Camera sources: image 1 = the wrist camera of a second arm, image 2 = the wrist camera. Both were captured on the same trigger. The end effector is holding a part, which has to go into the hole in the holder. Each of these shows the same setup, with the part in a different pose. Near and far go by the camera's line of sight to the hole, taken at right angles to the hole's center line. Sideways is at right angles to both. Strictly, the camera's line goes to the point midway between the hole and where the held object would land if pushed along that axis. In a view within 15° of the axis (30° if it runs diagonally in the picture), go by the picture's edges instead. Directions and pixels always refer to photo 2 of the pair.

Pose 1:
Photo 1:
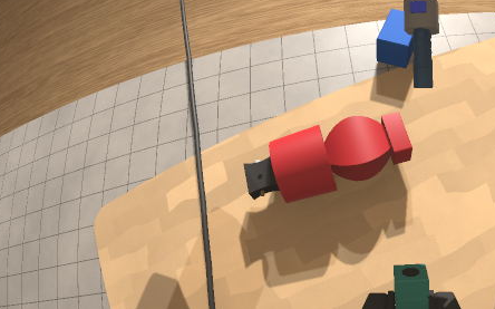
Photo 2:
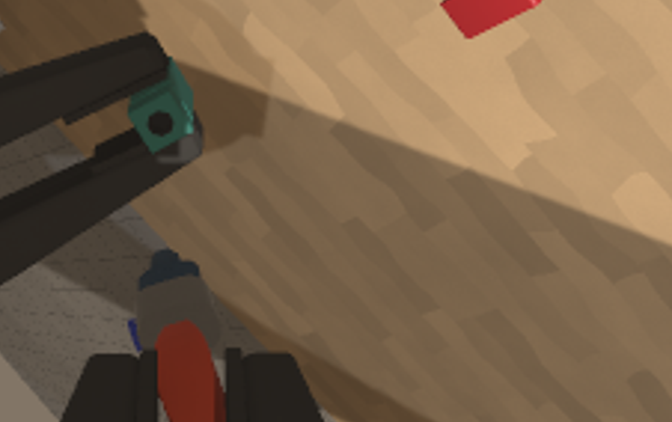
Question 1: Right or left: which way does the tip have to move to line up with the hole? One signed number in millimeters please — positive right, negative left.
-2.8
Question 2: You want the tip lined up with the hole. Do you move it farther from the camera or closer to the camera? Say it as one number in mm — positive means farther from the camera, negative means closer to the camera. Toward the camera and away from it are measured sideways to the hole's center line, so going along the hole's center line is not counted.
-4.0

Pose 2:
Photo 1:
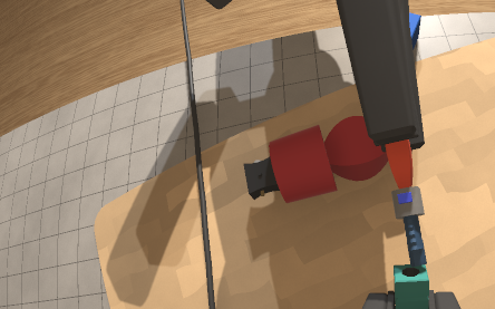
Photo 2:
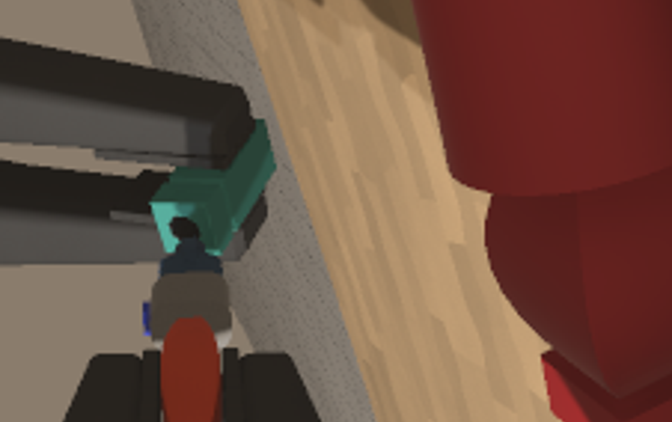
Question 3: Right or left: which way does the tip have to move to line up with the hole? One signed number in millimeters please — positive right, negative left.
-3.0
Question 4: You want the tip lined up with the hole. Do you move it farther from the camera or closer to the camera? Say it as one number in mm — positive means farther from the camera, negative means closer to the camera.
-1.6

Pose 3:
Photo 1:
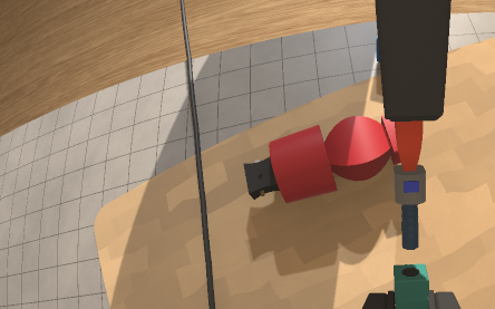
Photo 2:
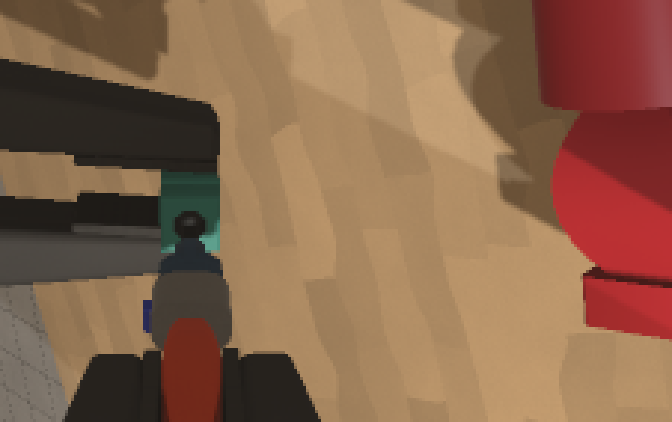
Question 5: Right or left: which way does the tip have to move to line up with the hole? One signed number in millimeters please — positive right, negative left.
0.0
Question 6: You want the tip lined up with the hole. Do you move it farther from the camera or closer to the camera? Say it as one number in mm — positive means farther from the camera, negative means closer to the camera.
0.0

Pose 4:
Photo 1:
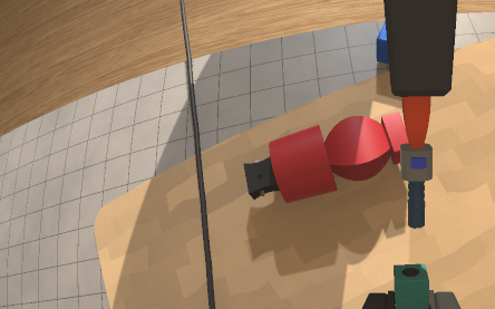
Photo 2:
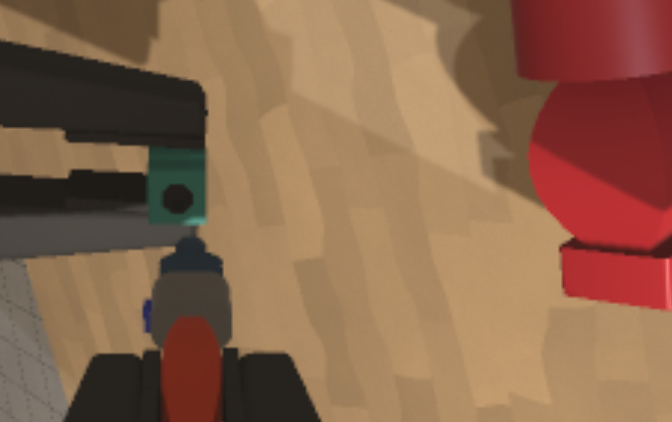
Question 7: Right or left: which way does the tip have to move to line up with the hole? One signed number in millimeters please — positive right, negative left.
-2.8
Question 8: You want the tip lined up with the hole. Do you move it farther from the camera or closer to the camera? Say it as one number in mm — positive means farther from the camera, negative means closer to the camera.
-2.4

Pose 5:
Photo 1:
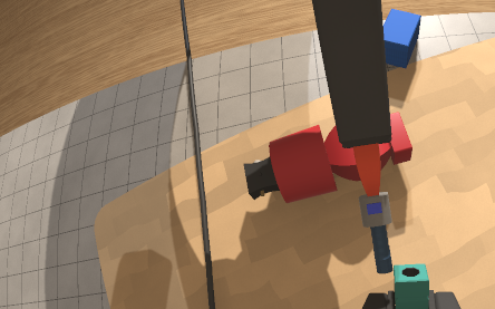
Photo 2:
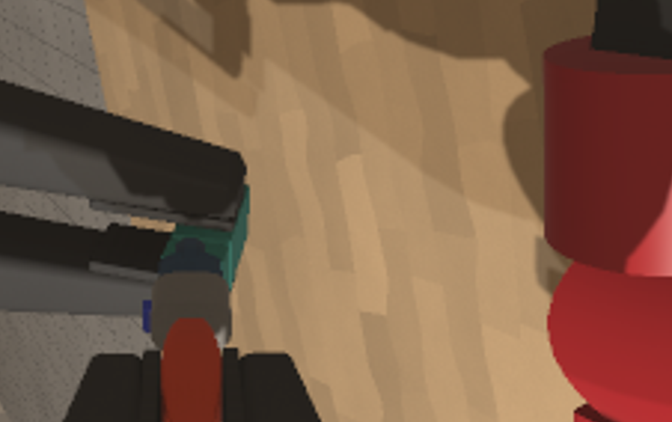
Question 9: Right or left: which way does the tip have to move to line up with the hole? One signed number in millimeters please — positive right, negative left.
2.9
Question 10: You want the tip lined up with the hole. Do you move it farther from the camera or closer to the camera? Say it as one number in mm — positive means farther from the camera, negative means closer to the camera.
8.8
